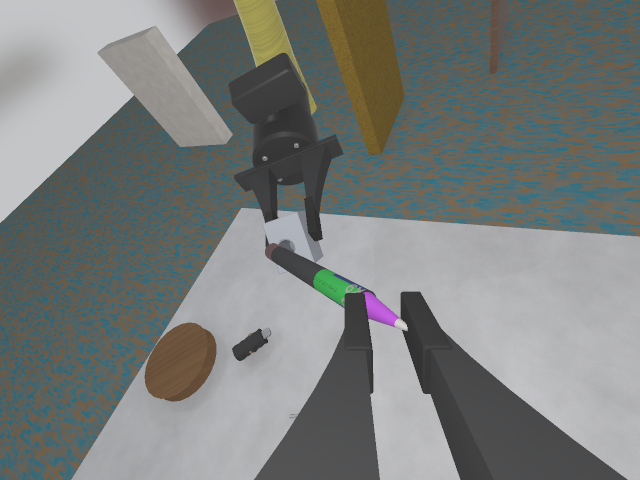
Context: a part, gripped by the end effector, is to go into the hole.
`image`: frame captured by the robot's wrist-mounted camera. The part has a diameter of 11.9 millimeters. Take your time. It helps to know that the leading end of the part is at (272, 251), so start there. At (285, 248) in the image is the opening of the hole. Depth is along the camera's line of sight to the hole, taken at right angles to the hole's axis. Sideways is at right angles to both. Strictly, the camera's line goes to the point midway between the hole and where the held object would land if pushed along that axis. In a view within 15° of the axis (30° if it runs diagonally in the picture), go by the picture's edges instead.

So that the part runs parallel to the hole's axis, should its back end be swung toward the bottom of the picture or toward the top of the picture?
Up

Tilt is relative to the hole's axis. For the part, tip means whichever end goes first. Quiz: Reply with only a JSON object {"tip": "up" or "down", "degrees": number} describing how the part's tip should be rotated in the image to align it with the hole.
{"tip": "down", "degrees": 18.6}

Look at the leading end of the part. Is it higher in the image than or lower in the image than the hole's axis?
Higher

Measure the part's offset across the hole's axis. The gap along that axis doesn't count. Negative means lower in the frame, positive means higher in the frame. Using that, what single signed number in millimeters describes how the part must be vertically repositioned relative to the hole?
-2.5 mm

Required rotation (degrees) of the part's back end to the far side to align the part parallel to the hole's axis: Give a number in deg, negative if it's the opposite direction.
36.2

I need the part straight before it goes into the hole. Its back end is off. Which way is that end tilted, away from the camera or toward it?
Toward the camera.

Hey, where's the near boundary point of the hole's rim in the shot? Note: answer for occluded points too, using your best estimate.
(293, 245)

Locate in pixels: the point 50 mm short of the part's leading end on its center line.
(301, 267)

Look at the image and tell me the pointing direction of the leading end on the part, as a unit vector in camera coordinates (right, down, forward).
[-0.48, -0.15, 0.87]

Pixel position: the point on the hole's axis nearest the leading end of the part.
(274, 254)

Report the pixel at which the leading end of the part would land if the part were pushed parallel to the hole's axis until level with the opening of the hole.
(283, 246)

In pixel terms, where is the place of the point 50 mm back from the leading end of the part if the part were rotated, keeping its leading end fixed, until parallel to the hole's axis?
(240, 265)
